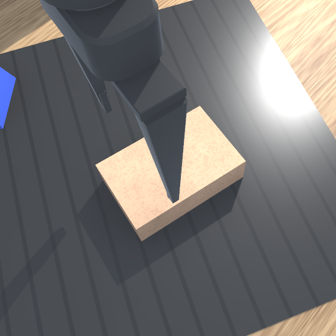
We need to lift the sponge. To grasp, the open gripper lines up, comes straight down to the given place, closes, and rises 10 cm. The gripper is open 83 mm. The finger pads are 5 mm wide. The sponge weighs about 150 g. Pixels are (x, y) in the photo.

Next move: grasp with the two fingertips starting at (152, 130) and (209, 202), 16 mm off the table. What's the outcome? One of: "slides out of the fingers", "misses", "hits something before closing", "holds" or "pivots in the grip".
holds
